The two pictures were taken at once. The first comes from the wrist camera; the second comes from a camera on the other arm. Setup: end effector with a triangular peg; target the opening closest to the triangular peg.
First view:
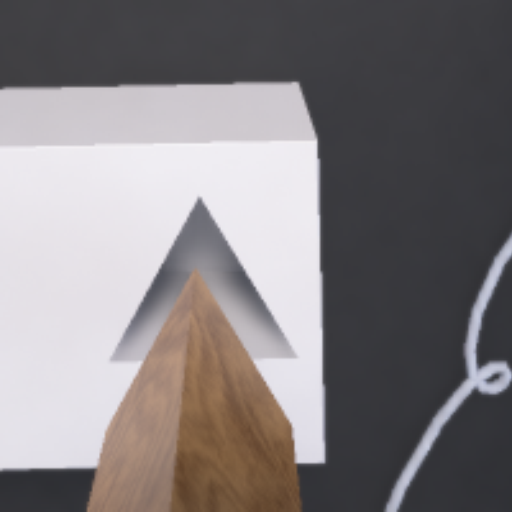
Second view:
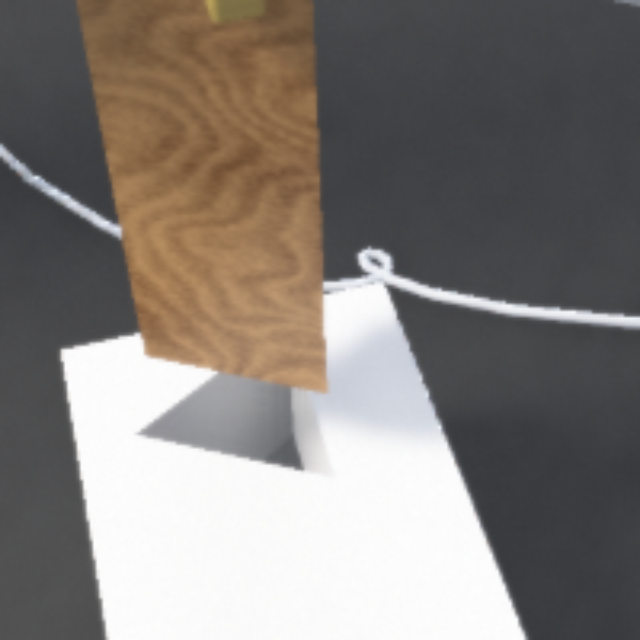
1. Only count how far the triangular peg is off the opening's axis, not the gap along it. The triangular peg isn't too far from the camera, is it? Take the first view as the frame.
Yes, it is.
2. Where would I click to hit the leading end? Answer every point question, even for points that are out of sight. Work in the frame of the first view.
(198, 370)
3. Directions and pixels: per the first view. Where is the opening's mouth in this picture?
(202, 305)
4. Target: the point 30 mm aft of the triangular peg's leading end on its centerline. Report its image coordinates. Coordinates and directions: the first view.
(189, 479)
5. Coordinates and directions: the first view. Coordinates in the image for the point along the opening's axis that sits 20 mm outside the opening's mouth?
(198, 356)
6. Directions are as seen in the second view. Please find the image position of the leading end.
(252, 337)
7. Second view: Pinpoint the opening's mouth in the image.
(251, 408)
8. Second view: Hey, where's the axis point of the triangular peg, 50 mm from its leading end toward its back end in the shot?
(233, 148)
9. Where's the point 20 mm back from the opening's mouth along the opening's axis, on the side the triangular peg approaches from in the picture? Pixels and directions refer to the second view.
(245, 347)
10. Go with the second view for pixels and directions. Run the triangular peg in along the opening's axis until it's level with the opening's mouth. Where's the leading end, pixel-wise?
(258, 406)
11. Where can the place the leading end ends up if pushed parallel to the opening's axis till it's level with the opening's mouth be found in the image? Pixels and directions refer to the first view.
(202, 312)
